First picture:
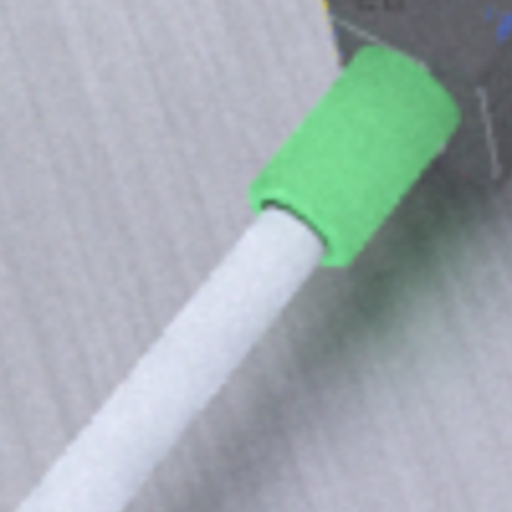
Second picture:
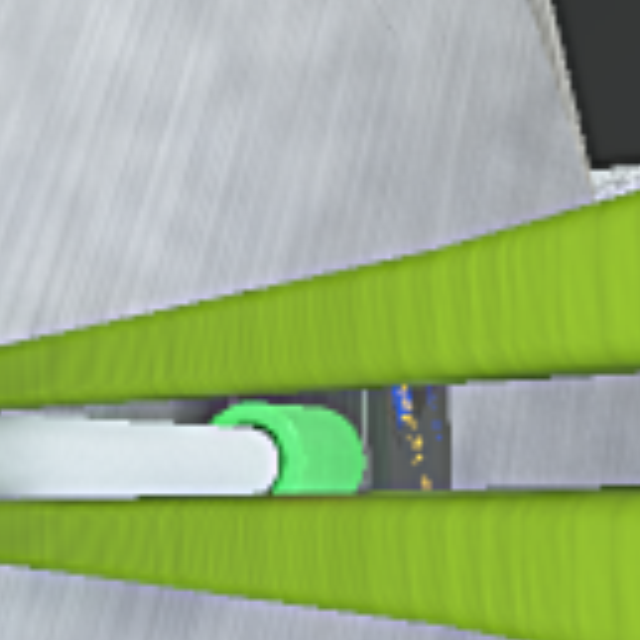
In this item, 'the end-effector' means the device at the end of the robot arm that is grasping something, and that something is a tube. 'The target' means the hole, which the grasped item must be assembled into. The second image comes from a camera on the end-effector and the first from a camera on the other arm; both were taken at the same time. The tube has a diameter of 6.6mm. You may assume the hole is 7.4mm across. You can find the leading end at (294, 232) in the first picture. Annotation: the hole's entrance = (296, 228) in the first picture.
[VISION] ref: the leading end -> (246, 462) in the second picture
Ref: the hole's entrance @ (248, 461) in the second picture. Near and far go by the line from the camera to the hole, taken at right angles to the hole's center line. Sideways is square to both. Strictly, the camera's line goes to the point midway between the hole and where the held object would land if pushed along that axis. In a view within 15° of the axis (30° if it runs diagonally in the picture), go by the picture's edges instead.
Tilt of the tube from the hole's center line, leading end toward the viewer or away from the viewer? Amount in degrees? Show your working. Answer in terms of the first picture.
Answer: Leading end at (294, 232)
20 mm back along its center line: (150, 410)
If it were straight, that would be at (151, 411)
The difference has a component of 0.2 px away from the viewer
At about 3.03 px/mm, that's 0.2 / 3.03 = 0.1 mm
Its back end leans asin(0.1 / 20) = 0° that way
Answer: 0 degrees
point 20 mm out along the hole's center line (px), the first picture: (153, 406)
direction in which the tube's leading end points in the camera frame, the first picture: [0.51, -0.71, 0.48]
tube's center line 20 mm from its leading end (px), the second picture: (157, 460)
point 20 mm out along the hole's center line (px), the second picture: (159, 460)
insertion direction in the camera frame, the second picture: [0.40, 0.06, 0.91]
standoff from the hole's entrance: 0.4 mm
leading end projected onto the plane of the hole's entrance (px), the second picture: (248, 462)
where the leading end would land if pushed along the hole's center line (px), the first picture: (297, 229)
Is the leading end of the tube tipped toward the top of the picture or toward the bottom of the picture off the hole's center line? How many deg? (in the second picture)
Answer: 0 degrees
